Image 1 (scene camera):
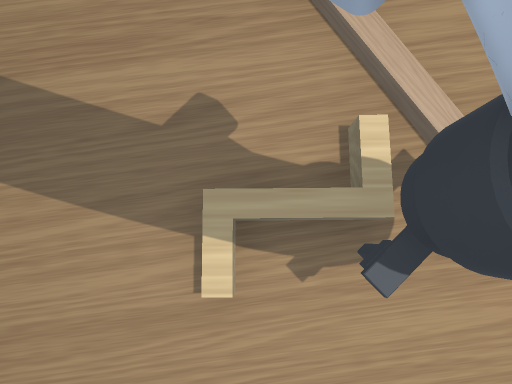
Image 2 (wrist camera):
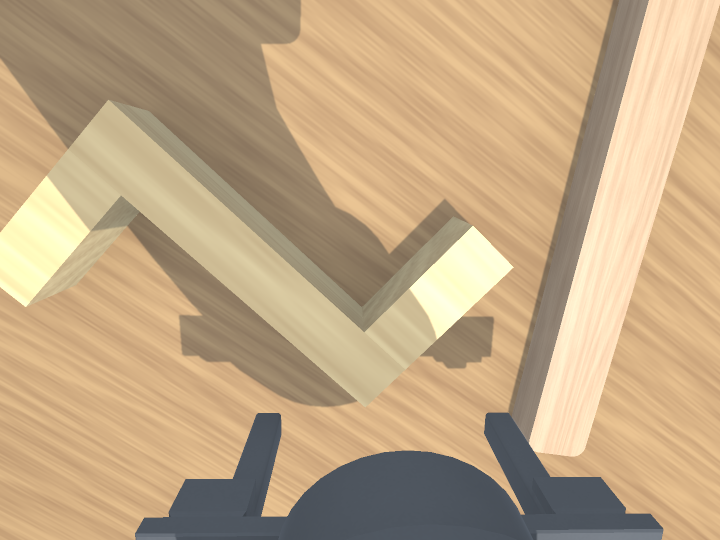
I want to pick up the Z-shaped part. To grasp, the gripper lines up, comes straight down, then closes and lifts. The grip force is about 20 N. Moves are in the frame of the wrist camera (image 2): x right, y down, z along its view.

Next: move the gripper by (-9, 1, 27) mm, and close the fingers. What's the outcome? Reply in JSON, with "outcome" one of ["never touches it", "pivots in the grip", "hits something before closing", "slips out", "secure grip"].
{"outcome": "never touches it"}

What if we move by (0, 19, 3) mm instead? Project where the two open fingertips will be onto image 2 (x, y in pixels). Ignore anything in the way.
(283, 471) and (481, 470)

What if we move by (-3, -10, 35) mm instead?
(289, 373) and (456, 374)

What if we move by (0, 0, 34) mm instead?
(295, 396) and (462, 396)
